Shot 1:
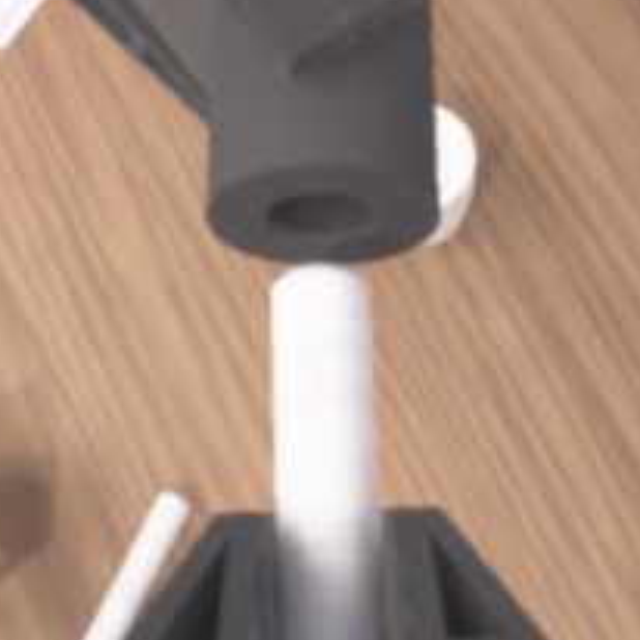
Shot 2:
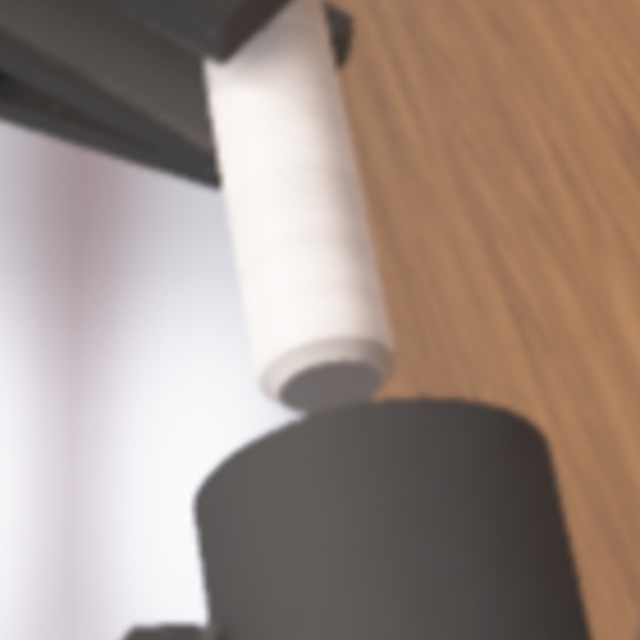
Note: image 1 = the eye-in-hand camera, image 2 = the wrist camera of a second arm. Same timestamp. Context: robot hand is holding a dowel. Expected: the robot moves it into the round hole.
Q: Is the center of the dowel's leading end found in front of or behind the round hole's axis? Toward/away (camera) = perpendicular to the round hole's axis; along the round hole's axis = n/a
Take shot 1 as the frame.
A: In front
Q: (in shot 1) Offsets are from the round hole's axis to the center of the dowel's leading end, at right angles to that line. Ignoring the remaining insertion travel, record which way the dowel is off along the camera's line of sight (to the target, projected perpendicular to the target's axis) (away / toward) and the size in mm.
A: Toward, 1.5 mm
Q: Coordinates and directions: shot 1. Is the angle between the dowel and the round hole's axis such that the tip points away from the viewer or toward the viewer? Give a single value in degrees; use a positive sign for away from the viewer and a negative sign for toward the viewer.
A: +0.4
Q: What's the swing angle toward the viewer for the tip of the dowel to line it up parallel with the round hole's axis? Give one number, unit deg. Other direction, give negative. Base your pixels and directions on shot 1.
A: +0.4
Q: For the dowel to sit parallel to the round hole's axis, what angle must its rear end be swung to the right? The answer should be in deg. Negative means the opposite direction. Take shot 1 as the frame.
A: -1.5
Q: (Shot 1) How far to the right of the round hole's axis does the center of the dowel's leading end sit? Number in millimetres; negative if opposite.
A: -0.3
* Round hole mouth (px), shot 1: (323, 219)
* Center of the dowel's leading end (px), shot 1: (320, 279)
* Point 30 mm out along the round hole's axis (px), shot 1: (324, 522)
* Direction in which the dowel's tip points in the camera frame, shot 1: [-0.03, -0.98, 0.21]
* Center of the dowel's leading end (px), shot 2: (330, 388)
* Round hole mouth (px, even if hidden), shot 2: (372, 487)
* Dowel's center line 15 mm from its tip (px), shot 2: (294, 198)
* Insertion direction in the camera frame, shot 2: [0.17, 0.93, -0.31]
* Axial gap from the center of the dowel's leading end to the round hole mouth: 7.1 mm
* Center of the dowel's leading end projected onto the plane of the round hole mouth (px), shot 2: (347, 488)
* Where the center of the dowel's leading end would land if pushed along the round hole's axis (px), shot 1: (320, 212)
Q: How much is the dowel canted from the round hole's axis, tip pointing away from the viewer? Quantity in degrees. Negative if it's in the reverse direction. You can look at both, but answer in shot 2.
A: -1.4
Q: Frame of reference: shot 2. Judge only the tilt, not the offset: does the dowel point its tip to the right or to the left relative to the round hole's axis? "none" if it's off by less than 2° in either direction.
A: none
